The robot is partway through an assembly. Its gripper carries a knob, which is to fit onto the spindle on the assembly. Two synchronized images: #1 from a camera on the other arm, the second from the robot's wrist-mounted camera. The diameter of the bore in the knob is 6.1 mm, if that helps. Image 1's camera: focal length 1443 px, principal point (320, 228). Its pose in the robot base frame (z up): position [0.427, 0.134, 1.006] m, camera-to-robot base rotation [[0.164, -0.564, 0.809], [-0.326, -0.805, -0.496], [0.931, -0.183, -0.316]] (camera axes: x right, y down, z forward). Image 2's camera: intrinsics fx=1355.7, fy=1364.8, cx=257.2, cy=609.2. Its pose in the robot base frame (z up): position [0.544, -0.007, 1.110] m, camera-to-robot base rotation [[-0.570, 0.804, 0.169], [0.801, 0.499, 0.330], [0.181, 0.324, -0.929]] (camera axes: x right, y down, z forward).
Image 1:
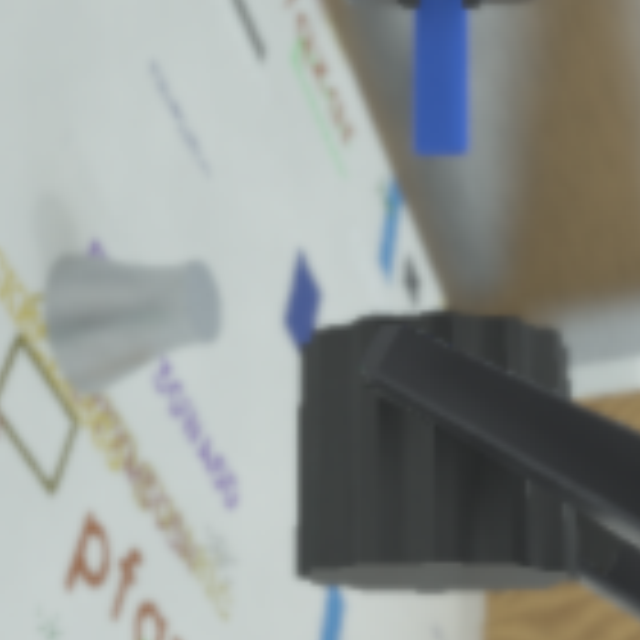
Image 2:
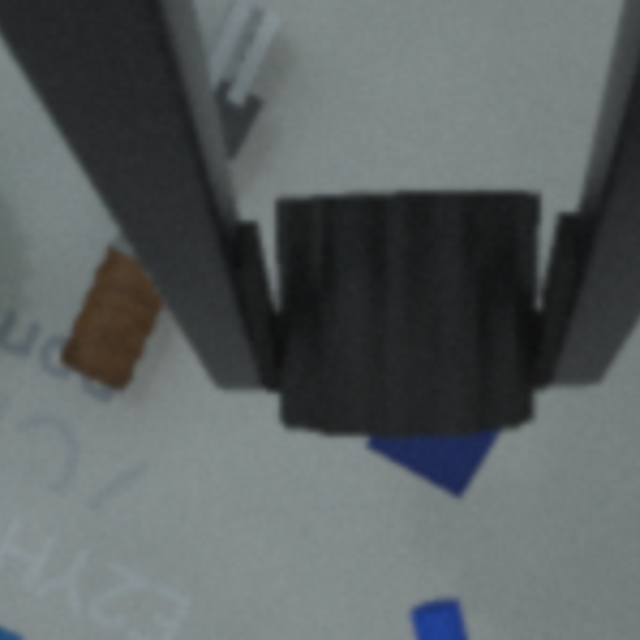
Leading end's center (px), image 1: (433, 347)
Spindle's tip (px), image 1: (441, 152)
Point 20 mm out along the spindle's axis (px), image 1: (442, 339)
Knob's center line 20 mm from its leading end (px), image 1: (435, 541)
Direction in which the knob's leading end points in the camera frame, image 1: [0.01, -0.94, 0.34]
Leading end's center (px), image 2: (405, 421)
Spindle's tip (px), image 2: (434, 606)
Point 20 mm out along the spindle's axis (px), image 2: (393, 433)
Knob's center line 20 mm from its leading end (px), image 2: (406, 232)
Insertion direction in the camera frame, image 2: [0.25, 0.94, 0.22]
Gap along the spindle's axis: 20.9 mm
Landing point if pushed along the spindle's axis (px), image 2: (447, 601)
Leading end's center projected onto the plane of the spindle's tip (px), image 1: (432, 149)
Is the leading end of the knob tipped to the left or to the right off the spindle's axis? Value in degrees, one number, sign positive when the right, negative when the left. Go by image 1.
0
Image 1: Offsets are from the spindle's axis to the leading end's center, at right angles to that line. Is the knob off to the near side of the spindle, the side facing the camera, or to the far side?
near
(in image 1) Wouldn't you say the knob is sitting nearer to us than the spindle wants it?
Yes
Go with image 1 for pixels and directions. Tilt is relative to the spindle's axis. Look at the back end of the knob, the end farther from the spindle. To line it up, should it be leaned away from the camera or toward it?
Away
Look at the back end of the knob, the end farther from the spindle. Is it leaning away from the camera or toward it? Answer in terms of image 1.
Toward it
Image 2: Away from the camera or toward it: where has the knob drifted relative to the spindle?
Away from it
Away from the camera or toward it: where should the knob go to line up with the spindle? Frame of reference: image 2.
Toward it
